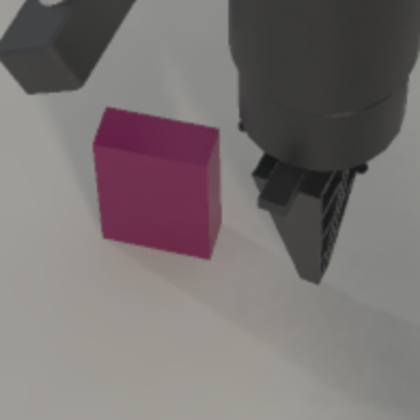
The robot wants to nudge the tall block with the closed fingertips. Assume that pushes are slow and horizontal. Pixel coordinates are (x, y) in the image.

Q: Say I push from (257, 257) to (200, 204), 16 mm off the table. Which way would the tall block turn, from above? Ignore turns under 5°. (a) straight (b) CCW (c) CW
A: b
